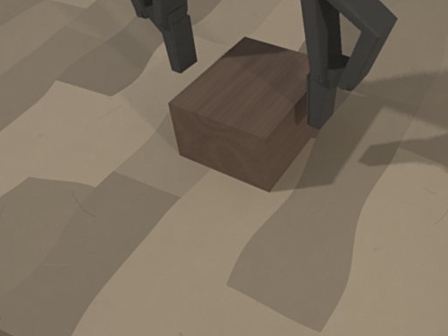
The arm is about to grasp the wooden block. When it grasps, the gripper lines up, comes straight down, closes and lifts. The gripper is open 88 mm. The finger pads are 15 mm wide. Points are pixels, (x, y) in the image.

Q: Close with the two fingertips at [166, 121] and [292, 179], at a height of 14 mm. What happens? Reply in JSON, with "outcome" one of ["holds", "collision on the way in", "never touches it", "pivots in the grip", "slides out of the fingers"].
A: {"outcome": "holds"}
